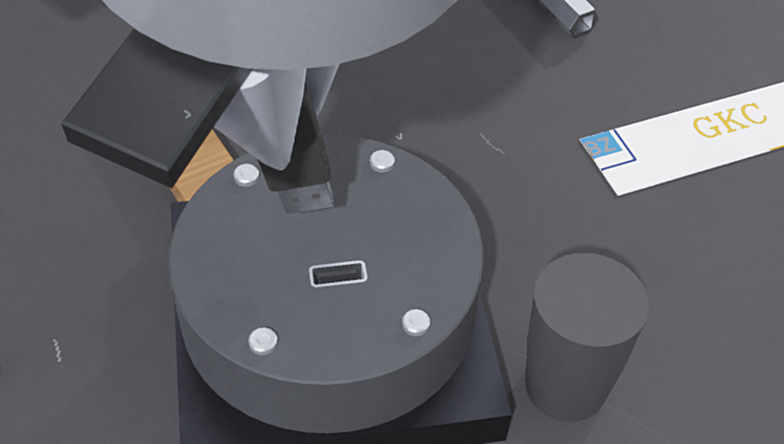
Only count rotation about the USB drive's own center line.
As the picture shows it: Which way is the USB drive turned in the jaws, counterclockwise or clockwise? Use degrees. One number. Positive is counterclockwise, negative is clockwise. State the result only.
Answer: +32
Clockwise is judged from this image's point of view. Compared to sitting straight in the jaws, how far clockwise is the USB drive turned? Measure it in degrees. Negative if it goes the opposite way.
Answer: -32
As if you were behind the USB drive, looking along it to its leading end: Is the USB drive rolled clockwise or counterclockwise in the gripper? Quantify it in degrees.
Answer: Counterclockwise, 32°
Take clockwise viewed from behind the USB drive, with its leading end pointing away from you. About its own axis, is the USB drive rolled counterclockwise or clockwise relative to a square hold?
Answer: Counterclockwise
